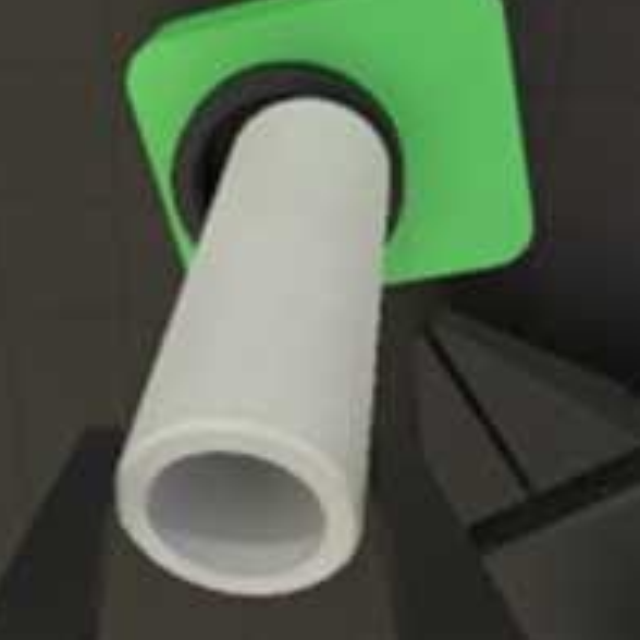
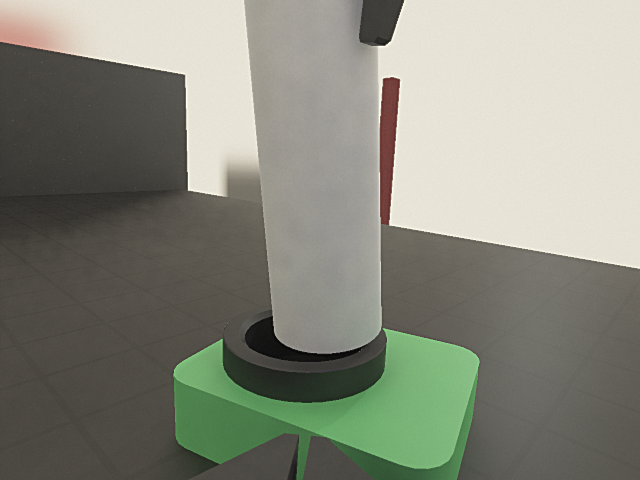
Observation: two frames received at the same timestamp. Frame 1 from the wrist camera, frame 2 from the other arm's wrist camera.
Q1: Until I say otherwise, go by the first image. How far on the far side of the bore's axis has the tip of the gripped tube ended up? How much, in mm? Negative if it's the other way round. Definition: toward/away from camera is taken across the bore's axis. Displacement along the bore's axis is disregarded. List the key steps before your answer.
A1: The first image: leading end at (308, 173), bore at (285, 188)
The second image: leading end at (327, 324), bore at (305, 330)
Let g be the gap along the axis, d the offset away from the first image's camera, and s the offset to the right in the first image
s ≈ 4.6 mm
In the first image it looks -4.9 mm out along the axis: 0.39 g + 0.92 d - 0.02 s = -4.9
In the second image it looks 2.2 mm out along the axis: 0.91 g - 0.23 d - 0.33 s = 2.2
Solving: g = 2.5 mm, d = -6.3 mm
Answer: -6.3
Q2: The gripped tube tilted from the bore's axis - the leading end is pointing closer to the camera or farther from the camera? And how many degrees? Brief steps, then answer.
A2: If it were straight, the gripped tube would be seen about 22° from end-on
It's seen about 29° from end-on
Its tail end leans 29 - 22 = 7° farther from the camera, so its leading end points closer to the camera
Answer: closer, 7 degrees
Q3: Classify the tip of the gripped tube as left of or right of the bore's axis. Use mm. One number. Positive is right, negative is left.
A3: 4.6
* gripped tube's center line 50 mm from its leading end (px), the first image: (283, 293)
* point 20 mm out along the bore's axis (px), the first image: (276, 222)
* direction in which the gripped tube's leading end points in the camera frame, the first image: [0.16, -0.59, 0.79]
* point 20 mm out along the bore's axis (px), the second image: (307, 276)
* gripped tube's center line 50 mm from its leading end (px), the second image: (320, 184)
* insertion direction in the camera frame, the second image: [-0.04, 0.98, 0.21]
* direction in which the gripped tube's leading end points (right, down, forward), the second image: [0.05, 0.96, 0.28]
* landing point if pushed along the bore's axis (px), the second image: (327, 330)
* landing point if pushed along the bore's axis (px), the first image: (309, 170)
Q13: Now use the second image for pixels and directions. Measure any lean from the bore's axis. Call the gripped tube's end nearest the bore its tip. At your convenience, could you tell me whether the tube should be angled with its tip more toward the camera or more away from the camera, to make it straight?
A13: Toward
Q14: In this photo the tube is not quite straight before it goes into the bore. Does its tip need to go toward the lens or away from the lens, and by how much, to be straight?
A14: Toward the lens, 5°
